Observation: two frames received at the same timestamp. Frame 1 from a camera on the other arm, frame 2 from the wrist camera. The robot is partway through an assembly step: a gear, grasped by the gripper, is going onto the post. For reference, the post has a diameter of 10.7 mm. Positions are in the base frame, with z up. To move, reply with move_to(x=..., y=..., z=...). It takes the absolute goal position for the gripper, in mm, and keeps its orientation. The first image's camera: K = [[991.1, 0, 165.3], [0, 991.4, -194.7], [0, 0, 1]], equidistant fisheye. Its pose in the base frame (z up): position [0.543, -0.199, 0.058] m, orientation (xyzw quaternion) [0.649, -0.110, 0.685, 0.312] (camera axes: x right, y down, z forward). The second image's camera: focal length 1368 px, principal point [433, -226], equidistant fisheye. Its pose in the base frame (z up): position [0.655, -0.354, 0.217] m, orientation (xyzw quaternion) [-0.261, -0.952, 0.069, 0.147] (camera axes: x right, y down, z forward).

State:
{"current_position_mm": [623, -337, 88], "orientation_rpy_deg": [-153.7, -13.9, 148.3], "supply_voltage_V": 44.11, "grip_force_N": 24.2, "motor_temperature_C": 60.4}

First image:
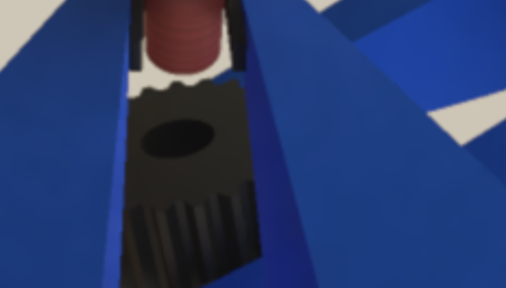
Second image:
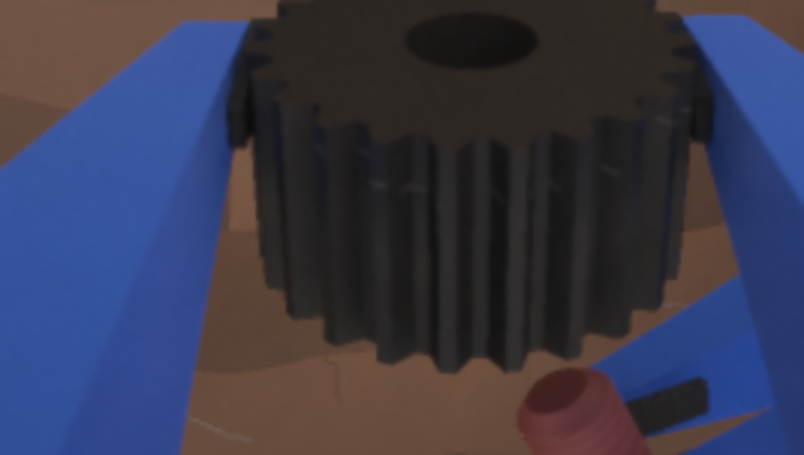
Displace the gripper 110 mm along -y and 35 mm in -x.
move_to(x=588, y=-447, z=88)
